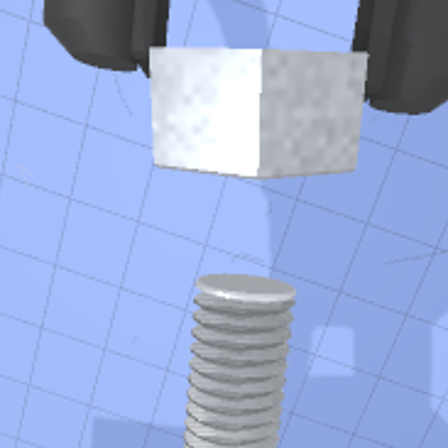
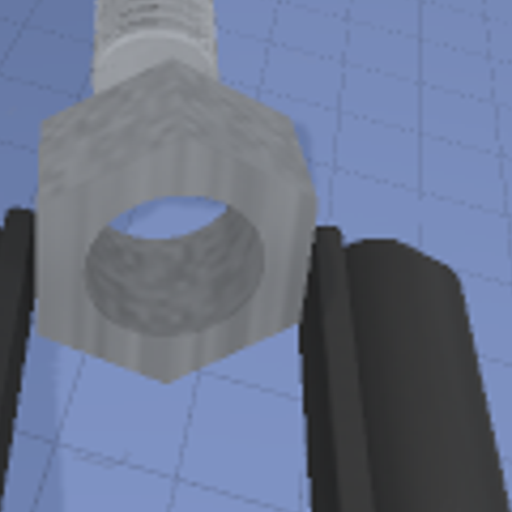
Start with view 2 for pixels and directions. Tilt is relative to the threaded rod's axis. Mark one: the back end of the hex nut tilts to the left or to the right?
right
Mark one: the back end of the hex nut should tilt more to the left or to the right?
left
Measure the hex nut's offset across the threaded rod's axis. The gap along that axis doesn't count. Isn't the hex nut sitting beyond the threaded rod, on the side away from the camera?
No
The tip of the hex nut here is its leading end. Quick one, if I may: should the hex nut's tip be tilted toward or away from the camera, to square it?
Toward
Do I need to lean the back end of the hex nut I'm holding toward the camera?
No.
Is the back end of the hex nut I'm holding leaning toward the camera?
Yes.
